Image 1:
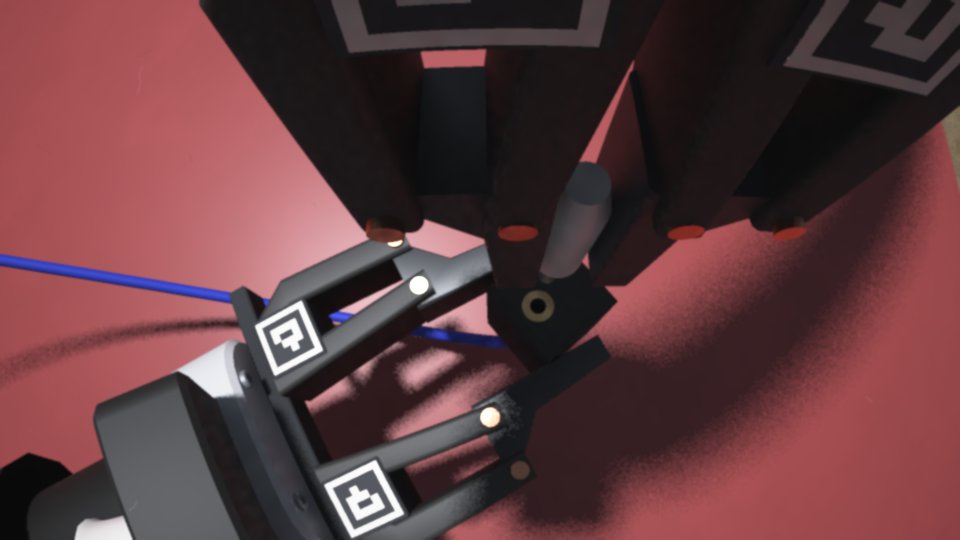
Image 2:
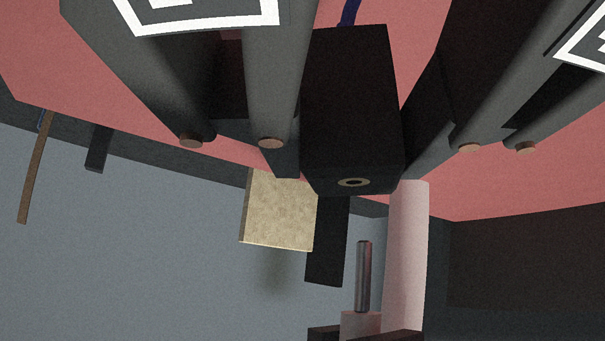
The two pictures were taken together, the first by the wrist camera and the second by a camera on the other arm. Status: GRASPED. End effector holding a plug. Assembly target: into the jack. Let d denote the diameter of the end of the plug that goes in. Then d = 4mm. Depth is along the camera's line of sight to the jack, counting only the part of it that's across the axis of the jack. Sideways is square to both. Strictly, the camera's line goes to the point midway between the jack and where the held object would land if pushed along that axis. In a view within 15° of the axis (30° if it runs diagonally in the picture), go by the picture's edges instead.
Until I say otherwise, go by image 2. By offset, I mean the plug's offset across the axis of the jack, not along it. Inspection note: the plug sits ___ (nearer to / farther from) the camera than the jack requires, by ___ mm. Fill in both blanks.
Farther from, 2.9 mm

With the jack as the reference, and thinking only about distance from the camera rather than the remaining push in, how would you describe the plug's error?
Further from the camera than the target

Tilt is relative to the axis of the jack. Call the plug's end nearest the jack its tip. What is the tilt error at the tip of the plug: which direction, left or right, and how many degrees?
Right, 3°

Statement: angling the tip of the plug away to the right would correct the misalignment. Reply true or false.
false
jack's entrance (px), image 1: (538, 306)
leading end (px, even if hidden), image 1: (546, 275)
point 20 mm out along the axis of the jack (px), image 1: (546, 283)
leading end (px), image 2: (364, 240)
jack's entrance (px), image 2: (354, 182)
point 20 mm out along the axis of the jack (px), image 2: (355, 262)
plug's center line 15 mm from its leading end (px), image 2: (362, 300)
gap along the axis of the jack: 1.45 cm
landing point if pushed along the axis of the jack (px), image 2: (362, 184)
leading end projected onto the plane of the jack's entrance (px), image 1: (541, 292)
